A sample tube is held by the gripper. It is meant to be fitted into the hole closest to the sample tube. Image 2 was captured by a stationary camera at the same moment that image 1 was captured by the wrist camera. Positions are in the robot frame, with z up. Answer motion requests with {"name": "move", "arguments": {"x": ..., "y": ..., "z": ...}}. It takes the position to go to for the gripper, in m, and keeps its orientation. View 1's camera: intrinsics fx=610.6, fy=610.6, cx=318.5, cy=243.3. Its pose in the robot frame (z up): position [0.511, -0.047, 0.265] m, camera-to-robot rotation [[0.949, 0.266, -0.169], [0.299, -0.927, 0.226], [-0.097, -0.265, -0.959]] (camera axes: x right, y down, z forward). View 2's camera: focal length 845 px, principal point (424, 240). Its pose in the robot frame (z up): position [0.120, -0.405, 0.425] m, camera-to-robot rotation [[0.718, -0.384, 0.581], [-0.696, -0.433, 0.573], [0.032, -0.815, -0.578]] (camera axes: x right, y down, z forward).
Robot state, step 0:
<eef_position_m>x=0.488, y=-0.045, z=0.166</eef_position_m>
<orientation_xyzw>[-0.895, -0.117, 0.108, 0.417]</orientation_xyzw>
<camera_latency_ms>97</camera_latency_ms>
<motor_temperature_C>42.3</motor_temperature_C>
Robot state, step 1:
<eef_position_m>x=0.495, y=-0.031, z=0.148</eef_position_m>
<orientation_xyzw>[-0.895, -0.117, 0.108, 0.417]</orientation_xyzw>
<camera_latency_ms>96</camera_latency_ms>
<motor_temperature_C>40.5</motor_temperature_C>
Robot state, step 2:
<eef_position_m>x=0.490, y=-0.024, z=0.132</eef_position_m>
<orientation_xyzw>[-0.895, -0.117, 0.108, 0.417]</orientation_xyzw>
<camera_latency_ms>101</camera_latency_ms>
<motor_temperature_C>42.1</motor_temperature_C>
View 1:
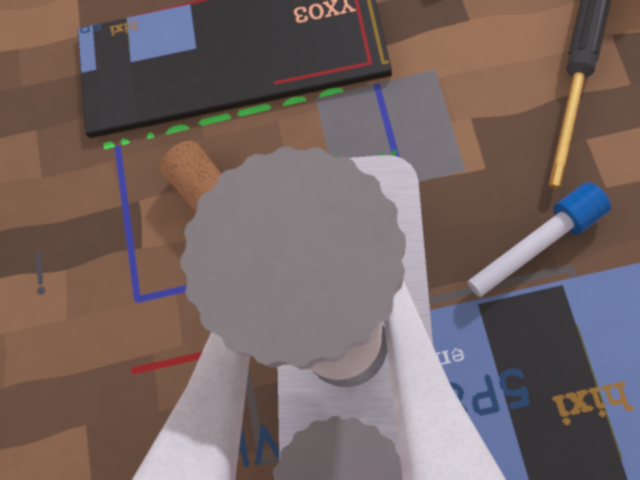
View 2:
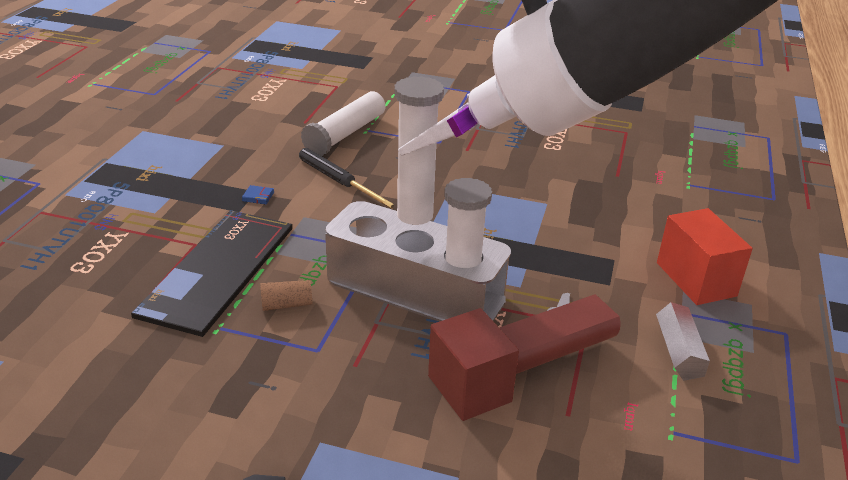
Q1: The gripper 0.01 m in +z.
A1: {"name": "move", "arguments": {"x": 0.490, "y": -0.024, "z": 0.142}}
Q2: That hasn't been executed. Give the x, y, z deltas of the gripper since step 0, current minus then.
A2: x=0.002, y=0.021, z=-0.034
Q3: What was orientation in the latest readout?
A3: [-0.895, -0.117, 0.108, 0.417]
